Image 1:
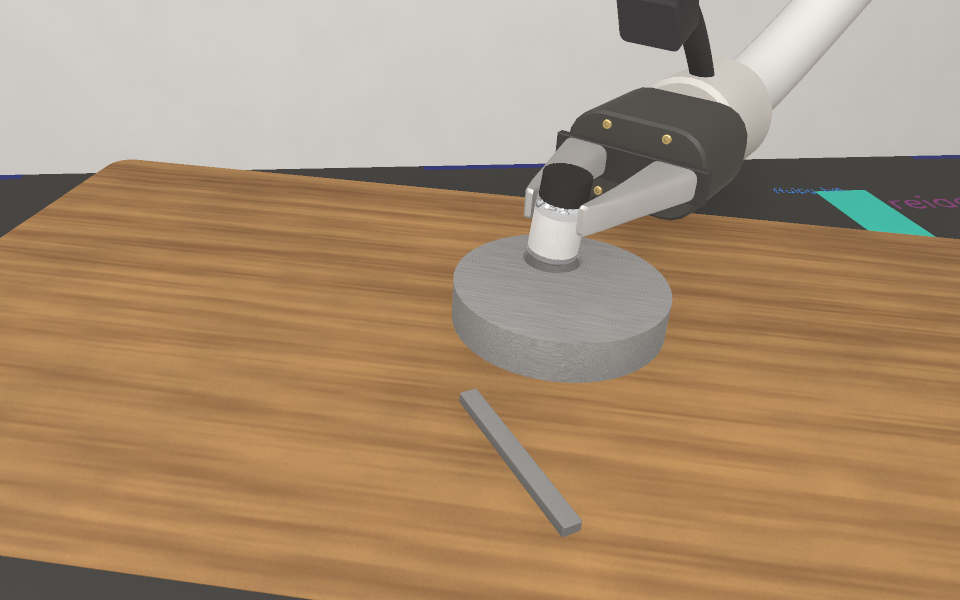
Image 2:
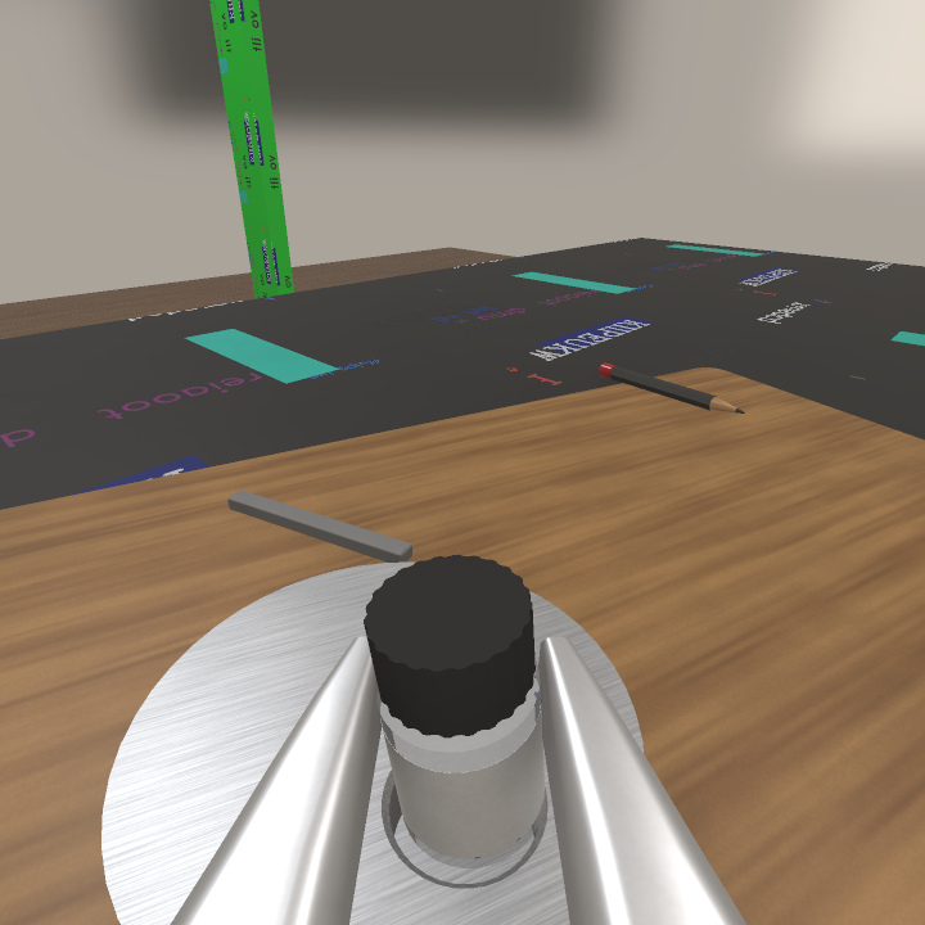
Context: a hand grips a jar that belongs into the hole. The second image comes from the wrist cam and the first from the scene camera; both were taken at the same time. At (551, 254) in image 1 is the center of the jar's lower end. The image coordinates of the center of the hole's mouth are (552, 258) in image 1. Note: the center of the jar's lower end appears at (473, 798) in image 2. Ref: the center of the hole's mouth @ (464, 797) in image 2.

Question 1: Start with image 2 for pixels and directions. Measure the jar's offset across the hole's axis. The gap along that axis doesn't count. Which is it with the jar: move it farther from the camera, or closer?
Move it farther from the camera, 0.9 mm.
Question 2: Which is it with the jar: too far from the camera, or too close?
Too close to the camera, 0.9 mm.
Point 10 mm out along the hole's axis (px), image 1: (554, 239)
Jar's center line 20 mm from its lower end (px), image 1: (559, 218)
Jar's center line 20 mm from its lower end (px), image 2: (463, 718)
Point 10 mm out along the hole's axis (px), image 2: (465, 759)
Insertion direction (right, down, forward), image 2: [-0.01, 0.89, 0.46]
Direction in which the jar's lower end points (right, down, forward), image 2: [0.09, 0.88, 0.46]
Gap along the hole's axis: 1.1 mm
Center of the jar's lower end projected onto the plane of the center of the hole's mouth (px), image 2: (473, 802)
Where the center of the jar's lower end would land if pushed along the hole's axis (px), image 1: (550, 256)
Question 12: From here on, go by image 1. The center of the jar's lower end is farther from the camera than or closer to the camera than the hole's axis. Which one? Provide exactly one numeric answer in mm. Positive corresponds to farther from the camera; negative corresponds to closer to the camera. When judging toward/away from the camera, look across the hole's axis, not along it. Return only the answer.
1.5
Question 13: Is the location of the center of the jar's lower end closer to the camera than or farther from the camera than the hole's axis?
Farther
